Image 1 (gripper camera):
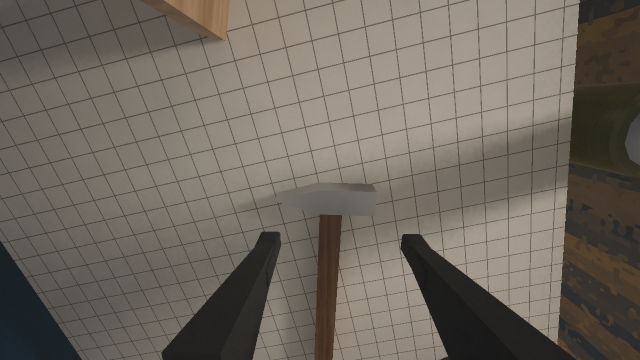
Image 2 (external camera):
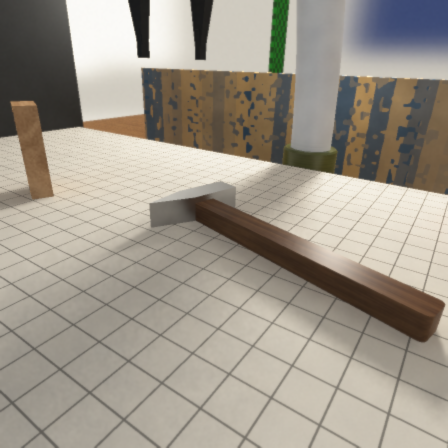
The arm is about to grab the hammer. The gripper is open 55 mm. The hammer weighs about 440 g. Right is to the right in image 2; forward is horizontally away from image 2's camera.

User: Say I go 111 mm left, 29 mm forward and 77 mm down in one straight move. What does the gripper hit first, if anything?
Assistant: Nothing
